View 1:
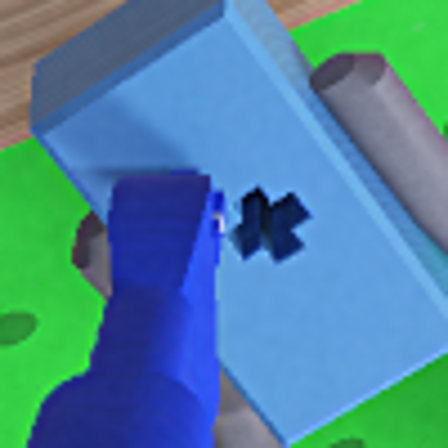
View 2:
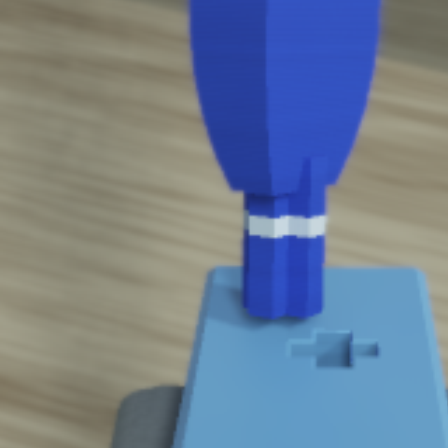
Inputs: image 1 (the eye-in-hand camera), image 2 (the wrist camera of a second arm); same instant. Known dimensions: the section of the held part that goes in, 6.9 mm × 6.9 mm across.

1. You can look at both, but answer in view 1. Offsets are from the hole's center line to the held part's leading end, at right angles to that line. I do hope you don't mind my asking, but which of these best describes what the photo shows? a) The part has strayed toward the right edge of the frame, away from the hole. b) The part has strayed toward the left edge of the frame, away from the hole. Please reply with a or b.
b

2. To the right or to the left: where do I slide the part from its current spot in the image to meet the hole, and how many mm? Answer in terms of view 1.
To the right, 7.0 mm

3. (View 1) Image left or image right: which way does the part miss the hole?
Image left

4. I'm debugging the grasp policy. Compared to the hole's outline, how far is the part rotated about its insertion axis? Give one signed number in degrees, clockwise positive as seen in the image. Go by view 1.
32°

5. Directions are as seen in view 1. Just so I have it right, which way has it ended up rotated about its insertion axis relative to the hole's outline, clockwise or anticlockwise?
Clockwise

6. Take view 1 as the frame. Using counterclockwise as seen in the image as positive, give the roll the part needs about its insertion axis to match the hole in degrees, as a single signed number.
32

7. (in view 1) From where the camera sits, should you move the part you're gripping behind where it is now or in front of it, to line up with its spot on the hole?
Behind

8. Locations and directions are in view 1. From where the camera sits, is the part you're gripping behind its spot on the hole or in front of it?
In front

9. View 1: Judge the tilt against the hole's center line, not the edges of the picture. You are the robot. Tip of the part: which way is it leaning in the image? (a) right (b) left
a

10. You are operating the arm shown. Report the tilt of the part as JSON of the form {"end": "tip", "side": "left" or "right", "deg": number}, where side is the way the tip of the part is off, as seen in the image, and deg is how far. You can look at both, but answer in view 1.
{"end": "tip", "side": "right", "deg": 4}

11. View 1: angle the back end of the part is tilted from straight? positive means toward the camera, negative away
+10°
